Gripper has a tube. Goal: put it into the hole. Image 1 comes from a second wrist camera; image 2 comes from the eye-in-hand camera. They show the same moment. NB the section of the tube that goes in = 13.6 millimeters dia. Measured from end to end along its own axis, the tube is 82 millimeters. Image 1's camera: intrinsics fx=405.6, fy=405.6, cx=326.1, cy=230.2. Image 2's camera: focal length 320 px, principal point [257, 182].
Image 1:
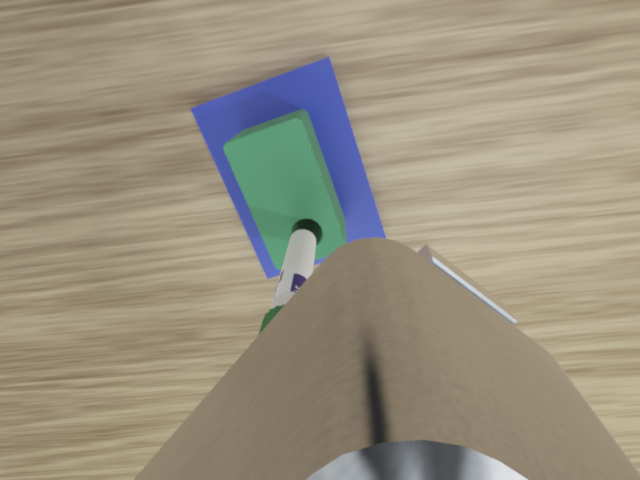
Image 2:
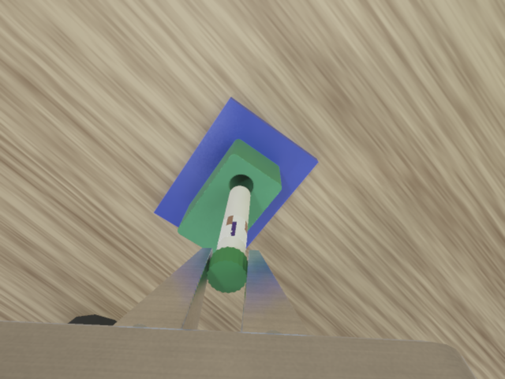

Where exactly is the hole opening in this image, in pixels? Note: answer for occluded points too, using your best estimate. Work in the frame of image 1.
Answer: [306, 233]

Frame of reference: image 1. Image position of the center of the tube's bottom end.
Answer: [303, 240]

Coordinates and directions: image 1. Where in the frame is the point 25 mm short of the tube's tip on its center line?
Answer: [298, 263]

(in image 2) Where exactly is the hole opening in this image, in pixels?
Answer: [241, 186]

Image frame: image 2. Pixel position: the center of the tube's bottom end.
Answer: [240, 194]

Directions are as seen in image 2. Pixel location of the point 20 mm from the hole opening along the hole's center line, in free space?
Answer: [239, 198]

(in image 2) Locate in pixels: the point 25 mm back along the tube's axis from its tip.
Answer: [237, 213]

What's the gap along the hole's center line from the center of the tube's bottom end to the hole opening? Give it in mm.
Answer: 11.4 mm

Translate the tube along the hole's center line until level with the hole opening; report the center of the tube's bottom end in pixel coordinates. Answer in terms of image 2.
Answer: [241, 187]

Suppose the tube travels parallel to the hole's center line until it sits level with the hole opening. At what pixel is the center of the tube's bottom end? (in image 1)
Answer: [304, 232]

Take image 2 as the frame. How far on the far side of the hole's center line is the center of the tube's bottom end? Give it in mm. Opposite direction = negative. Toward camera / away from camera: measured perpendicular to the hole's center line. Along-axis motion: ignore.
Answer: 1.3

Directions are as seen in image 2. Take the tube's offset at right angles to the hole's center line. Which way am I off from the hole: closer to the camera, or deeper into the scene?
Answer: Deeper into the scene.
